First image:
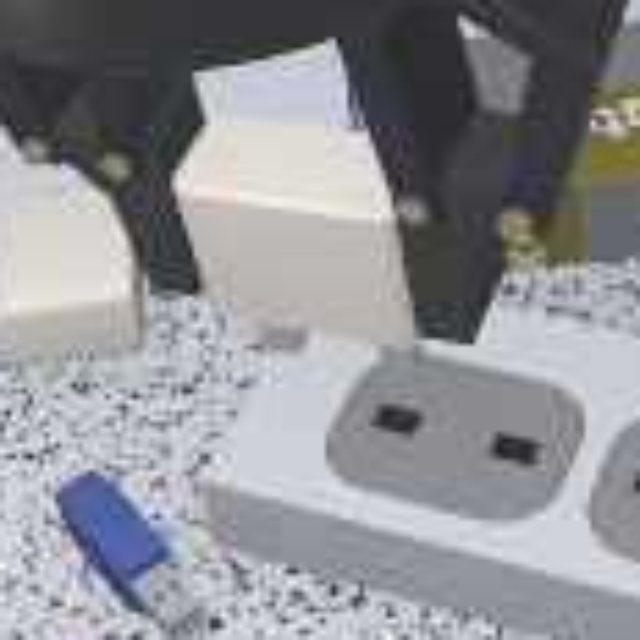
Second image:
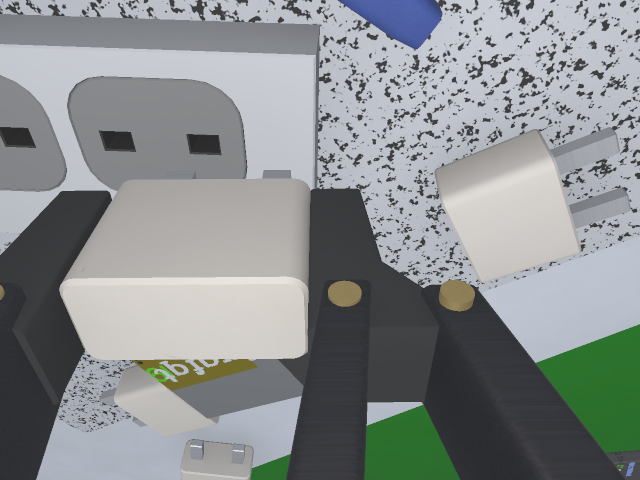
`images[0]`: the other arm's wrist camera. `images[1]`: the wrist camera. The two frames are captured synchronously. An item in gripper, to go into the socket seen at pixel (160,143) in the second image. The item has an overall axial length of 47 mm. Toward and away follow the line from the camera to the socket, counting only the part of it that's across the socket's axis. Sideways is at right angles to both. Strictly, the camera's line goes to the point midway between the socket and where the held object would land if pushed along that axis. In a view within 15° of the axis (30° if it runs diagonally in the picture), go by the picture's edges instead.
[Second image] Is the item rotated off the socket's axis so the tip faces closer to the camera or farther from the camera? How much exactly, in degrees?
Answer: Farther, 6 deg

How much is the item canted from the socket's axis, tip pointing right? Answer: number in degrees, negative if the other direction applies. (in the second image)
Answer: 0

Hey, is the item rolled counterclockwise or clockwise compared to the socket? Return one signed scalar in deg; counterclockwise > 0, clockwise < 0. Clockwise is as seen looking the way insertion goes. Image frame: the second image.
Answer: 1
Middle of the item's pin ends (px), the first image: [345, 356]
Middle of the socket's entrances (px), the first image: [455, 434]
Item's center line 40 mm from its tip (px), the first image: [305, 192]
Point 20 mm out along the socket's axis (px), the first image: [451, 354]
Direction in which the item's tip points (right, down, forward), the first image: [0.09, 0.60, 0.79]
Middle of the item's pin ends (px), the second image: [230, 176]
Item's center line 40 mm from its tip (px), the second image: [197, 295]
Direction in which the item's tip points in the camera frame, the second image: [0.00, -0.60, 0.80]
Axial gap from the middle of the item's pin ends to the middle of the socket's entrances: 12.7 mm
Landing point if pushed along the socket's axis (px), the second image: [239, 147]
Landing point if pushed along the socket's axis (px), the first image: [351, 405]

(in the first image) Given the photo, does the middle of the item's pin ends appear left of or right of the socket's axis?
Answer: Left
